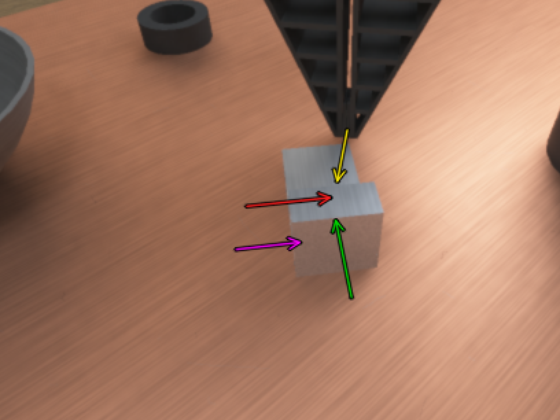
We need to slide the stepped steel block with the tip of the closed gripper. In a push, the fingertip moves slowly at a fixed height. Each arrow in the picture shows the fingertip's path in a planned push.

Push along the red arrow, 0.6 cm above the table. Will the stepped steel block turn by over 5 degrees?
Yes.
